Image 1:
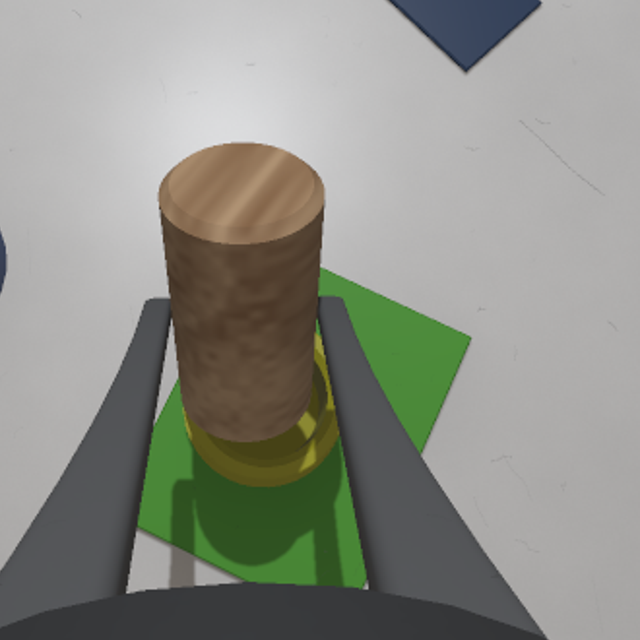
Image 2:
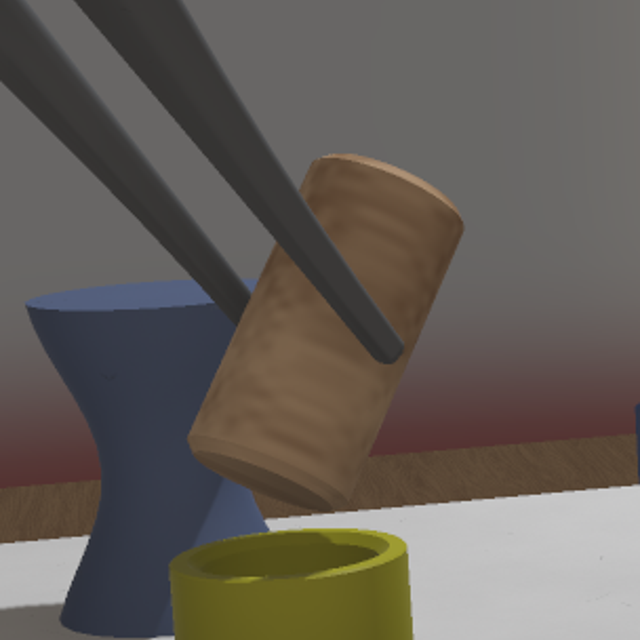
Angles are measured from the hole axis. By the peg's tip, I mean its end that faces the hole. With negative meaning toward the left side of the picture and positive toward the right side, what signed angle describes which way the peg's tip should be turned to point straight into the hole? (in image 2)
+27°
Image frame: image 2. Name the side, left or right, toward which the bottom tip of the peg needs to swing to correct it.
right
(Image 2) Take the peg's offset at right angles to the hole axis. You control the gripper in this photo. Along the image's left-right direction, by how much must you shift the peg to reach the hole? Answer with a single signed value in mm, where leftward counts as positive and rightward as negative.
-3.4 mm
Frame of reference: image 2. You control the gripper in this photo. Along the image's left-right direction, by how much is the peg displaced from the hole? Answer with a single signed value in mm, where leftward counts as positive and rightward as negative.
+3.4 mm
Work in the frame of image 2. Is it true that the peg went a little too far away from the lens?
Yes
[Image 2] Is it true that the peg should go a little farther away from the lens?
No
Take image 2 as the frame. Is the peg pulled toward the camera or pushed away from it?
pushed
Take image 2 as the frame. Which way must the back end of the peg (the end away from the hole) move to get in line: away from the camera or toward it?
Toward it
